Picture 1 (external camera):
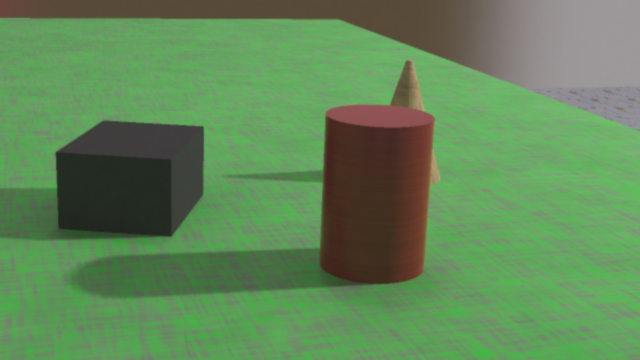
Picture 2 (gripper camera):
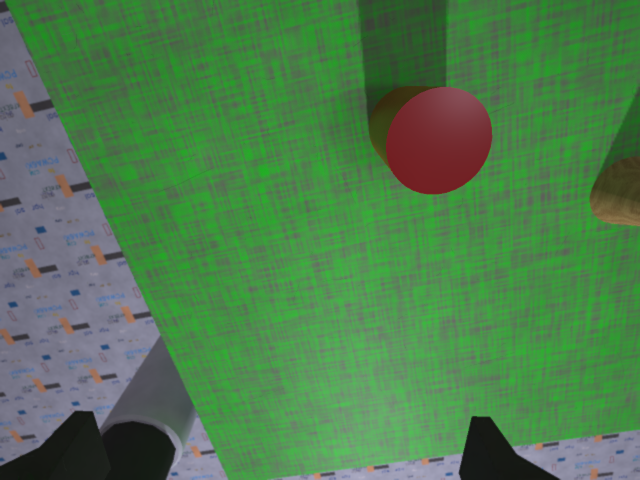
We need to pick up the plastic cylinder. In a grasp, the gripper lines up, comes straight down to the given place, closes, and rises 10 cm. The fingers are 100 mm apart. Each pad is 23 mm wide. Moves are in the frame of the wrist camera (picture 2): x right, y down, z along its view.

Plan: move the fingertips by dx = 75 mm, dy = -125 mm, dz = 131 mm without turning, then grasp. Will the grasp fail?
No.

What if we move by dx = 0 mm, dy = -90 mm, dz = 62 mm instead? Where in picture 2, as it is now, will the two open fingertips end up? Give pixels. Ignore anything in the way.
[184, 161] and [409, 164]

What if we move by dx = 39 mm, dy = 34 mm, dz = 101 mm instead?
[281, 402] and [462, 404]
